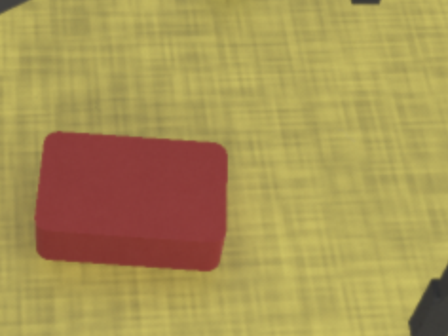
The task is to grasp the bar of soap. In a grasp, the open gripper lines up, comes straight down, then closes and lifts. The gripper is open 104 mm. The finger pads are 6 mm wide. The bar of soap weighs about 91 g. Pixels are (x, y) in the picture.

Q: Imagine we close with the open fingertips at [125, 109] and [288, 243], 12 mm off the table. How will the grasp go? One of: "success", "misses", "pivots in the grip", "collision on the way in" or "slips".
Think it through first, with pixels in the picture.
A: Way in: clear.
The fingers overlap it by 13 mm from their tips.
They meet a corner or a slope.
That's too steep for friction to hold.
Answer: slips
